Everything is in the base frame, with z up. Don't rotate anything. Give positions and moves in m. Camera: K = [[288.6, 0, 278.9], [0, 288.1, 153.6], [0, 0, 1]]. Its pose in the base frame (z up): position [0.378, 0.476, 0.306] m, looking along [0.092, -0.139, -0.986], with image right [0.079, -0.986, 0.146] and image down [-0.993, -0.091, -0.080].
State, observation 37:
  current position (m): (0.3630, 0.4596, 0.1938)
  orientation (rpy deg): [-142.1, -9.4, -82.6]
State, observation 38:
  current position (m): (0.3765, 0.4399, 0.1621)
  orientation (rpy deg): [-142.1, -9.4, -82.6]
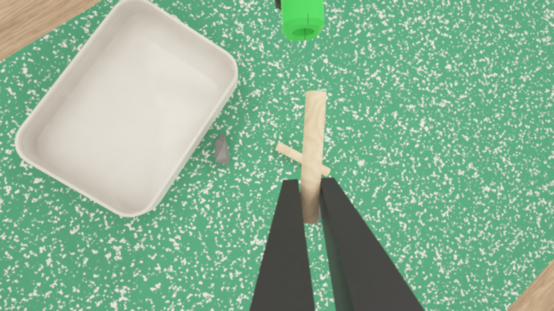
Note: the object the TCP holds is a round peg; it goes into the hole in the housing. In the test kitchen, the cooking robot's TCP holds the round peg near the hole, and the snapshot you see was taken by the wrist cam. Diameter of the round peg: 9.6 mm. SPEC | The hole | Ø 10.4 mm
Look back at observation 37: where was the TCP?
(0.3630, 0.4596, 0.1938)
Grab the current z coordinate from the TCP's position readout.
0.1621 m
